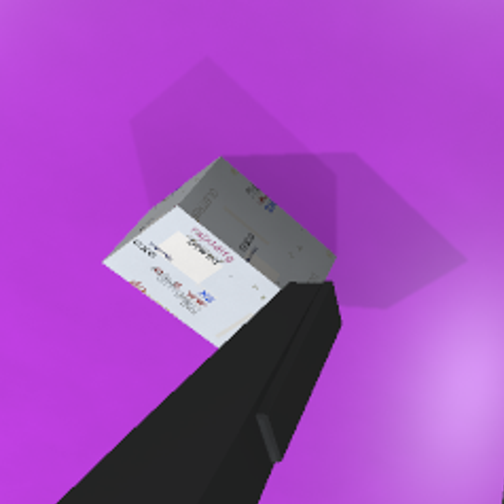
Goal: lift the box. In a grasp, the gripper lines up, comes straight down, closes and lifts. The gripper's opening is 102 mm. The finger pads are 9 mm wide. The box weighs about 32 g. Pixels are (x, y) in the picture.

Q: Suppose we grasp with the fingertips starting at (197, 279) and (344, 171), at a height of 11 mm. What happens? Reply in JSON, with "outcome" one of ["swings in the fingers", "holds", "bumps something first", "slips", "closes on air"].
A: {"outcome": "holds"}
